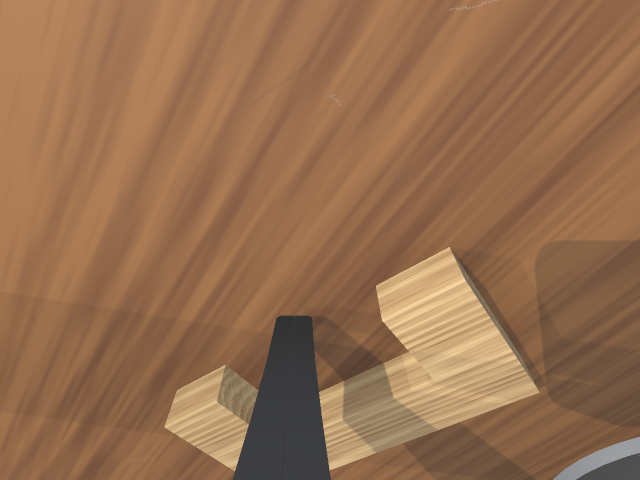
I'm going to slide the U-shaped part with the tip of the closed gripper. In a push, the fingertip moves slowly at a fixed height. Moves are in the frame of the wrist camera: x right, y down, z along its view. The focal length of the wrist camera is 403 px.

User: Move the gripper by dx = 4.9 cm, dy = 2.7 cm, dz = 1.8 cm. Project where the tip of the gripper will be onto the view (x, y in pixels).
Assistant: (457, 395)

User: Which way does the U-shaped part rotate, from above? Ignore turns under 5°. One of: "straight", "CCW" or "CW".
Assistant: CW
